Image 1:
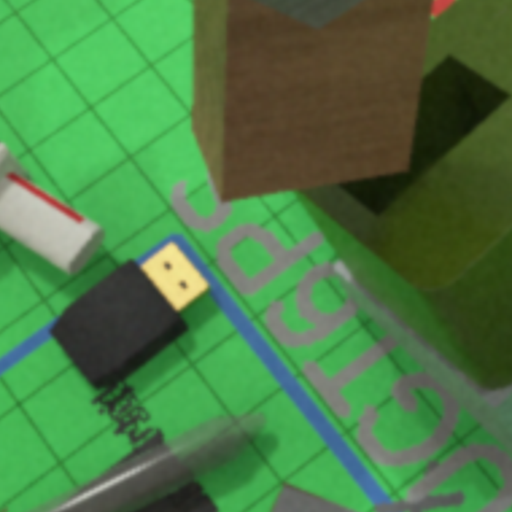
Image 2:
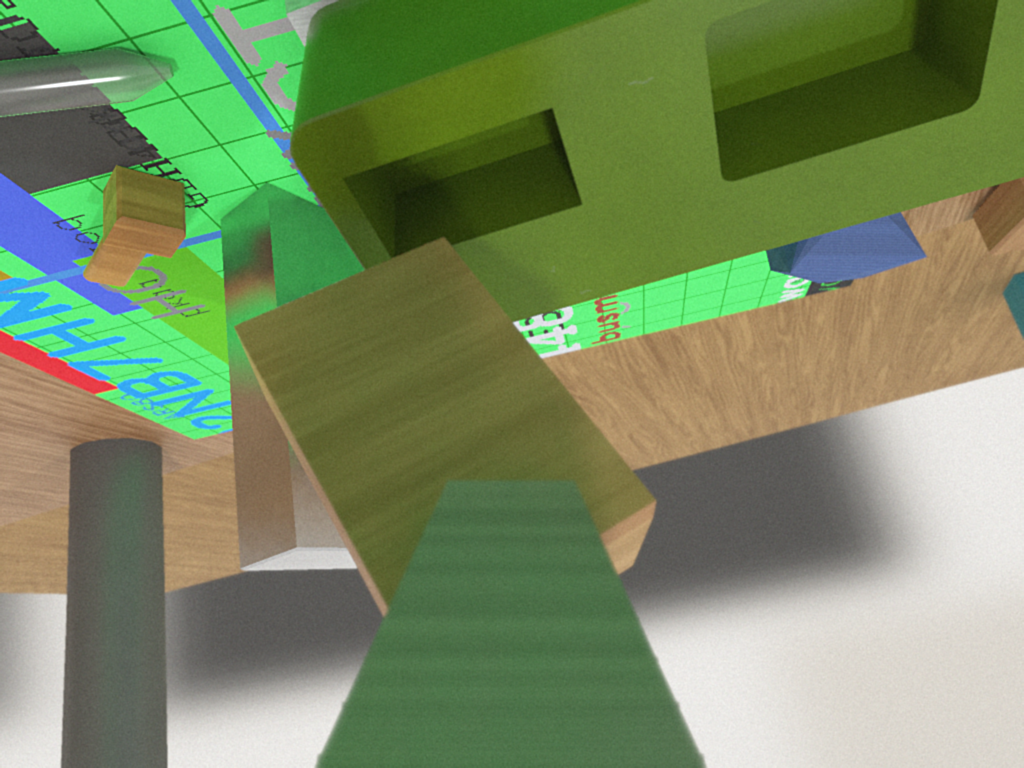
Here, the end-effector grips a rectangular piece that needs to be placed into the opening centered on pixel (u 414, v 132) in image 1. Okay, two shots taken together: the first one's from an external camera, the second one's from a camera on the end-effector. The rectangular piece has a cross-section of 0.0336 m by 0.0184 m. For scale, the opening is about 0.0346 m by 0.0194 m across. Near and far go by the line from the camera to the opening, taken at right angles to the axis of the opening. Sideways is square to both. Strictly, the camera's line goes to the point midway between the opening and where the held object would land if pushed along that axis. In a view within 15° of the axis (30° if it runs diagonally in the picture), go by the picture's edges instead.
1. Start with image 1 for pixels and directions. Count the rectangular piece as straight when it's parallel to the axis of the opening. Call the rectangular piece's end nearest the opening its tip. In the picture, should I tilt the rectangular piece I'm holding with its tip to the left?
No
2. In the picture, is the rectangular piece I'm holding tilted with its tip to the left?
Yes
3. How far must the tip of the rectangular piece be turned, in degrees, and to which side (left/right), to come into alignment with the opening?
27 degrees, right
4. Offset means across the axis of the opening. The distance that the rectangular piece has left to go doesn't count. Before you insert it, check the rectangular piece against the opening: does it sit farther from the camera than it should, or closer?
Closer
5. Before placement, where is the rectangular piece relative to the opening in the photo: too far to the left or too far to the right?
It's too far to the left.
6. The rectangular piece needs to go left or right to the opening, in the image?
Right
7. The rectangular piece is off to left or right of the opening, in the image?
Left
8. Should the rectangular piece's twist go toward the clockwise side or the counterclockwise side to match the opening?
counterclockwise
